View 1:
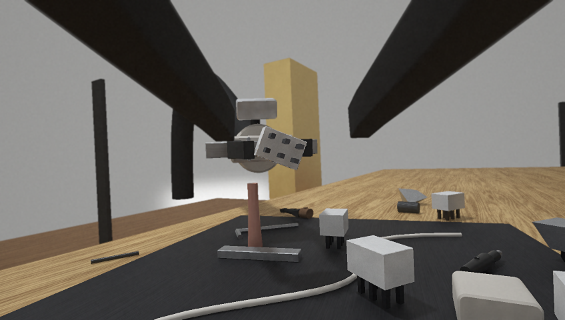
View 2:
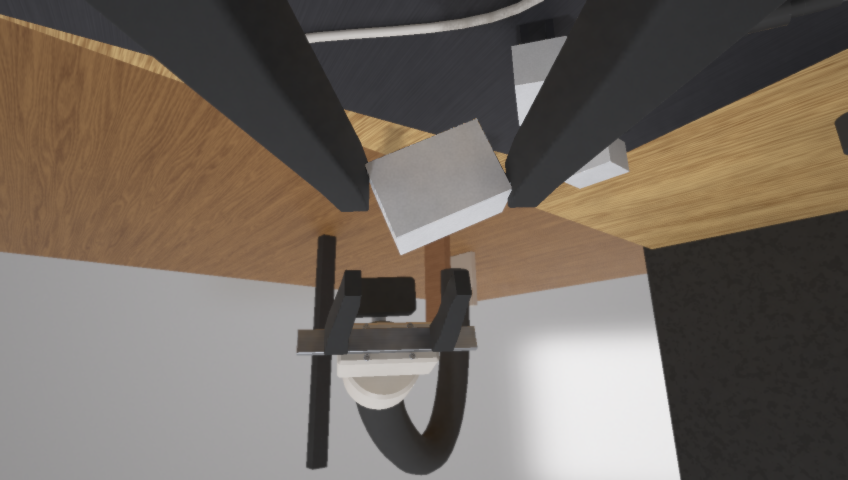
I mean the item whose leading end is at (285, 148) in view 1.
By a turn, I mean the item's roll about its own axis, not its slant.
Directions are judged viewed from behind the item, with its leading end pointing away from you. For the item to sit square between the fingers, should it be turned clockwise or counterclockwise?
Clockwise
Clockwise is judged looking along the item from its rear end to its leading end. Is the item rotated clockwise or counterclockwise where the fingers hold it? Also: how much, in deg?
Counterclockwise, 23°
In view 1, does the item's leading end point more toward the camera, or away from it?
Toward
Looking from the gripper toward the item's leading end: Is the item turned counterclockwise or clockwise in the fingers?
Counterclockwise
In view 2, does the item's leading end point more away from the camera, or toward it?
Away
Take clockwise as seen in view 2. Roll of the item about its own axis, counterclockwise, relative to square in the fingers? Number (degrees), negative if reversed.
23
